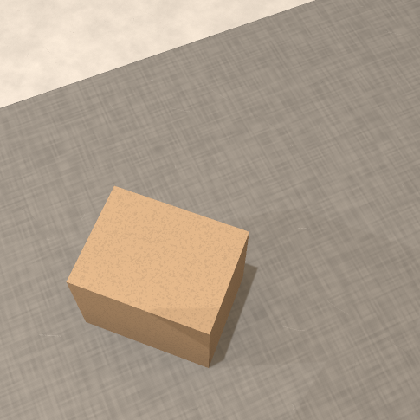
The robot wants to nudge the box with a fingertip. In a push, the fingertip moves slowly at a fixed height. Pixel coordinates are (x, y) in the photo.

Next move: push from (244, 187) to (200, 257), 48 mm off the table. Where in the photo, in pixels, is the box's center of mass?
(162, 279)

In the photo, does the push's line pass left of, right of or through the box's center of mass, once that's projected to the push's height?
Right of it

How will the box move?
It slides, and turns clockwise by about 15° (seen from above).
